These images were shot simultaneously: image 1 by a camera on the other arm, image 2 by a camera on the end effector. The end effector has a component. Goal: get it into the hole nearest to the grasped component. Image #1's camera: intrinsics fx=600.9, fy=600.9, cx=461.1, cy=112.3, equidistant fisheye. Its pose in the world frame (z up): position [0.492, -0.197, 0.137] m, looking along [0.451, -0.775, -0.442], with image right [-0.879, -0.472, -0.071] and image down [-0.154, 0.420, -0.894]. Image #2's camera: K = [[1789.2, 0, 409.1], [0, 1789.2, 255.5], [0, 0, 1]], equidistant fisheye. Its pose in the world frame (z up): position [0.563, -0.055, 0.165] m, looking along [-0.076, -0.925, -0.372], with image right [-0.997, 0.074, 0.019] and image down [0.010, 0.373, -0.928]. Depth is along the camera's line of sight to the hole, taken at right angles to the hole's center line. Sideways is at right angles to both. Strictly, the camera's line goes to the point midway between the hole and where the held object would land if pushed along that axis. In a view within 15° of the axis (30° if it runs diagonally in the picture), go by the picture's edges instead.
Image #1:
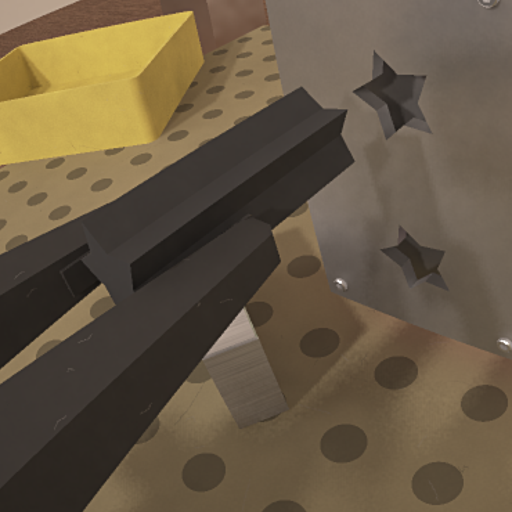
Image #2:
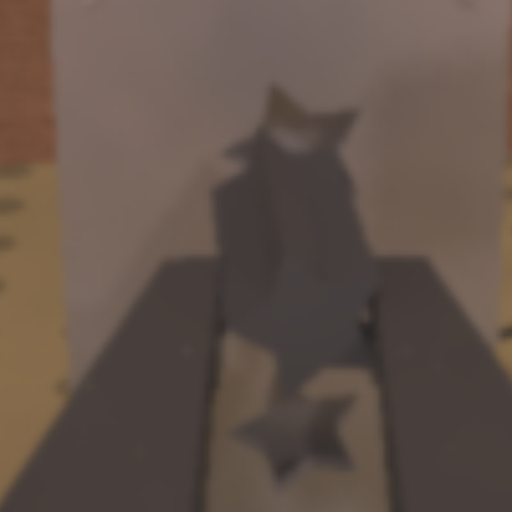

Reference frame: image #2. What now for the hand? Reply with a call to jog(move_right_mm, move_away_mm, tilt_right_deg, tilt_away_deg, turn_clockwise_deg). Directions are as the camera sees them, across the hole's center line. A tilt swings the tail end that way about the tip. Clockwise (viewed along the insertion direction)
jog(2.2, 2.2, -4, 3, 0)
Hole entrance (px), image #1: (393, 99)
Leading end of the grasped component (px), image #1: (319, 130)
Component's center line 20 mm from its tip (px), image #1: (245, 182)
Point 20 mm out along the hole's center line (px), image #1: (330, 143)
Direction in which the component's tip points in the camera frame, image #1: [0.42, -0.39, 0.82]
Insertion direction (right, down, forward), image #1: [0.48, -0.42, 0.77]
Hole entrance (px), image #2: (296, 153)
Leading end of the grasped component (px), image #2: (279, 187)
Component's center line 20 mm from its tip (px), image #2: (290, 238)
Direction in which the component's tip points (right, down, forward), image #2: [-0.14, -0.33, 0.93]
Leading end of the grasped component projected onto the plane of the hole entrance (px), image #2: (280, 138)
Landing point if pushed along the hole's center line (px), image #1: (383, 87)
